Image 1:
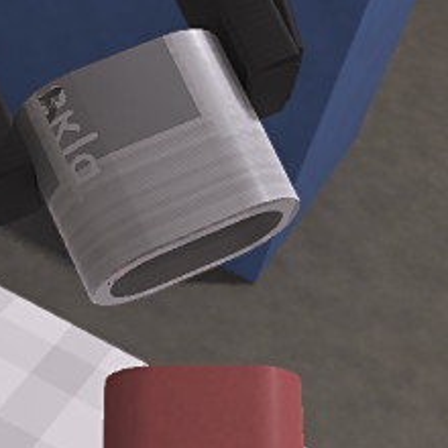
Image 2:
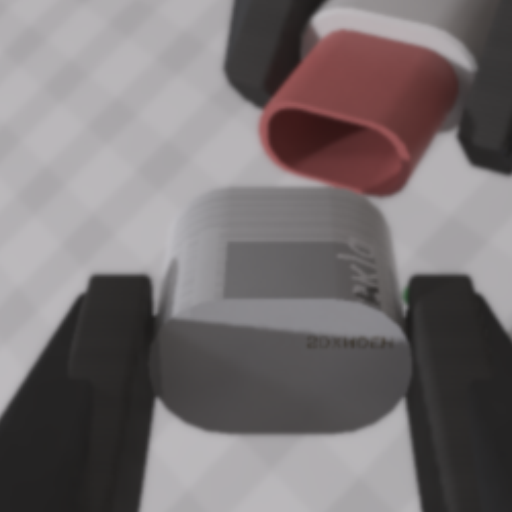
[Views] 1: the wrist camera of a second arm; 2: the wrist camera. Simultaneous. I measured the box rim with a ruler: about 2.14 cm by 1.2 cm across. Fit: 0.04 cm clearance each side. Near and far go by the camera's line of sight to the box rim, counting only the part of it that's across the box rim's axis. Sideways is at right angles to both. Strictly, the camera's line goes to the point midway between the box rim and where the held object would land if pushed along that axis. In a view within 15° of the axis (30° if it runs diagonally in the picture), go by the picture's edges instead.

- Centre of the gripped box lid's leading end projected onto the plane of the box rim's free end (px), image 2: (335, 167)
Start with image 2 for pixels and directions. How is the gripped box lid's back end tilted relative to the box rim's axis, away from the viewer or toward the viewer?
Toward
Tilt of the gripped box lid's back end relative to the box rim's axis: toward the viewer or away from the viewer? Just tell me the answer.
Toward
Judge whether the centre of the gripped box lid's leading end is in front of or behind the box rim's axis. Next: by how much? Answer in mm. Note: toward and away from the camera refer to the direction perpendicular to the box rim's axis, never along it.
2 mm behind
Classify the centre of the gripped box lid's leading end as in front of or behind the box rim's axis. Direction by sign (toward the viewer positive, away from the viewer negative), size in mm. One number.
-2
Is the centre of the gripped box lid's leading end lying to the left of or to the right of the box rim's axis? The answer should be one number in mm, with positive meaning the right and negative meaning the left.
2
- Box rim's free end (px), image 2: (332, 150)
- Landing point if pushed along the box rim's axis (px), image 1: (197, 393)
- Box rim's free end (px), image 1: (202, 385)
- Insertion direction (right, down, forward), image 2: [0.43, -0.58, 0.69]
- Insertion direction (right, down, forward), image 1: [0.00, 0.93, -0.37]
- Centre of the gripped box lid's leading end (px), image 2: (280, 248)
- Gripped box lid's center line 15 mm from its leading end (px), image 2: (280, 323)
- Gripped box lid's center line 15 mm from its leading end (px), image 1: (144, 145)
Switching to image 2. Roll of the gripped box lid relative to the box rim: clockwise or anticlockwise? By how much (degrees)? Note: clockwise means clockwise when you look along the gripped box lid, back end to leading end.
2 deg anticlockwise
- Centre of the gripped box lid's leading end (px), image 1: (197, 254)
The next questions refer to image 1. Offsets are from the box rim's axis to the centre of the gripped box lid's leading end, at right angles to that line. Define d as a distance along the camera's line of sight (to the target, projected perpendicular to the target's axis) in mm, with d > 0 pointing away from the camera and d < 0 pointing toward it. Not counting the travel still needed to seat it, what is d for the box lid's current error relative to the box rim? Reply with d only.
3
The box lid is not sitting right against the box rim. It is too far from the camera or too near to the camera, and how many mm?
Too far from the camera, by 3 mm.
